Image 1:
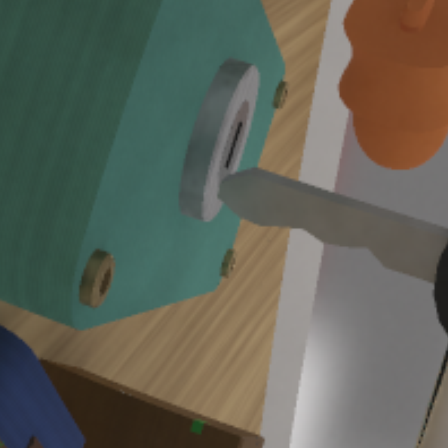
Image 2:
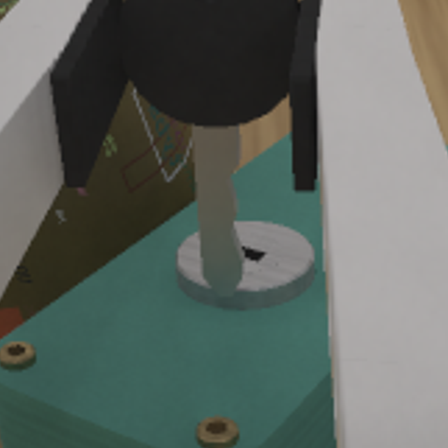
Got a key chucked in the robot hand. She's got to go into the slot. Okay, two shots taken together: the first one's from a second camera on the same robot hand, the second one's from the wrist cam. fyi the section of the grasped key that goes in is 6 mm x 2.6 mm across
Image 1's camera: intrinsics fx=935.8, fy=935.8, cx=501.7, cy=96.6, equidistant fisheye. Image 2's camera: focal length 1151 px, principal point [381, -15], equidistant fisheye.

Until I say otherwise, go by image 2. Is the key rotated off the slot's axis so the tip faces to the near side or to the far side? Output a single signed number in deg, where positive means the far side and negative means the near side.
2

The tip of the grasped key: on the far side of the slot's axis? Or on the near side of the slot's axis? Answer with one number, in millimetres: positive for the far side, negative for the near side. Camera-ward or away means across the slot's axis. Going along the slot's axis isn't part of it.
-15

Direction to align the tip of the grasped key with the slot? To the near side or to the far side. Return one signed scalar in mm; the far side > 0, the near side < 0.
15

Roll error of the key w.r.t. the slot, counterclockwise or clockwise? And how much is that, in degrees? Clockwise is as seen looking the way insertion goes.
25 deg counterclockwise

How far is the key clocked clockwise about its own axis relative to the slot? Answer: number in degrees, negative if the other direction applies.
-25

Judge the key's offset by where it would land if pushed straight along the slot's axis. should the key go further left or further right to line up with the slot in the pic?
further right

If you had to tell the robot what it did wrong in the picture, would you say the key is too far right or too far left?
I'd say it's too far left.

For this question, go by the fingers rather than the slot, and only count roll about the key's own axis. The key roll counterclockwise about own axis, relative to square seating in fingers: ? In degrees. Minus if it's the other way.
0
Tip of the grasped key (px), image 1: [222, 186]
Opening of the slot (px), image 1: [233, 144]
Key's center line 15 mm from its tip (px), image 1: [346, 226]
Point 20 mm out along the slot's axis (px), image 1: [380, 190]
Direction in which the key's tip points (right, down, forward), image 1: [-0.95, -0.30, -0.06]
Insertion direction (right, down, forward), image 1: [-0.95, -0.29, -0.10]
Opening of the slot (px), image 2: [244, 252]
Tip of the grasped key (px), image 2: [226, 291]
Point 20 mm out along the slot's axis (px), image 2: [239, 131]
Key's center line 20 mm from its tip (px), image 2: [218, 163]
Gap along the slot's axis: 2 mm
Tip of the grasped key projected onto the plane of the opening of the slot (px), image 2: [227, 305]
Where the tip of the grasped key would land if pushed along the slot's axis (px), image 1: [202, 179]
